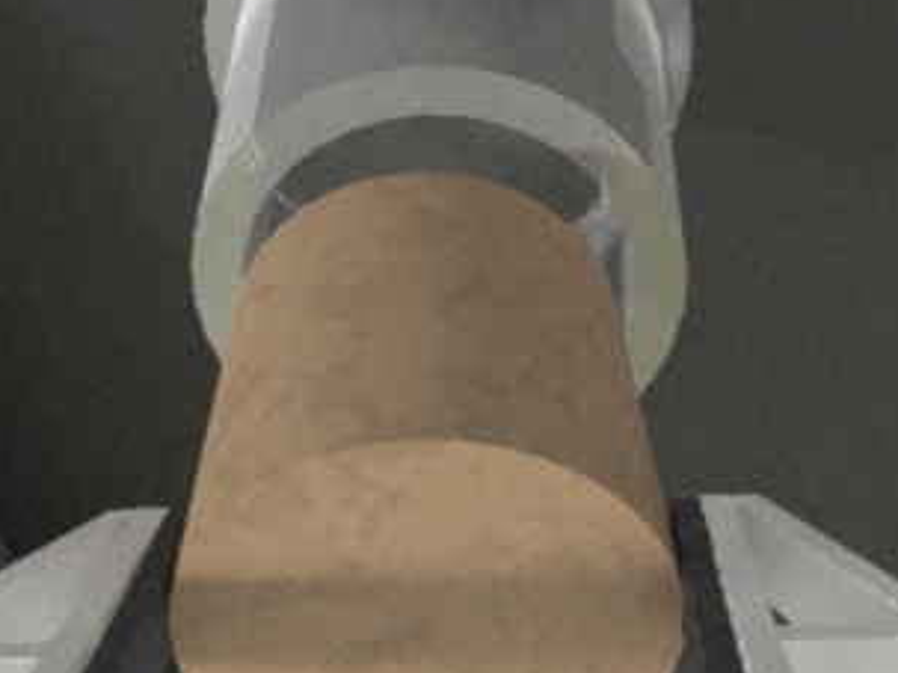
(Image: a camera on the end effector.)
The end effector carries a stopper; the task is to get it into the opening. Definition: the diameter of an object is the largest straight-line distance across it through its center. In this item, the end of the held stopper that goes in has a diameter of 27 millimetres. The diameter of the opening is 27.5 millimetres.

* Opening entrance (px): (440, 290)
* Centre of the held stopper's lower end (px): (427, 338)
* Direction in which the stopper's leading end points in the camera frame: [-0.04, -0.71, 0.70]
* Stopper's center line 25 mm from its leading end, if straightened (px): (414, 609)
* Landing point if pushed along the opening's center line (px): (430, 275)

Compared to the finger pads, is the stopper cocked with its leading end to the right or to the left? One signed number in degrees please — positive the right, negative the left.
-2

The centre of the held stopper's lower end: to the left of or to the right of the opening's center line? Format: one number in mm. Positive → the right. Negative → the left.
-0.7

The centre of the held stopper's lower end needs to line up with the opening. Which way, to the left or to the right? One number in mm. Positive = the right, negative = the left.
+0.7

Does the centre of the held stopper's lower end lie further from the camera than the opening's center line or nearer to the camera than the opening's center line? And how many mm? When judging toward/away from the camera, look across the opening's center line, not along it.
Nearer, 1.2 mm

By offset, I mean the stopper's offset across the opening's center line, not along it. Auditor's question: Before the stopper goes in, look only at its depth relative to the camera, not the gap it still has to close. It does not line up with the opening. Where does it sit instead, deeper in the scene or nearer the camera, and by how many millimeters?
Nearer the camera, 1.2 mm

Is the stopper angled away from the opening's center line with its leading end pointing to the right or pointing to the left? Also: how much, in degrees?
Left, 2°

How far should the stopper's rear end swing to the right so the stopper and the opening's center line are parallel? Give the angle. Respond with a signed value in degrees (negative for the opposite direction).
-2
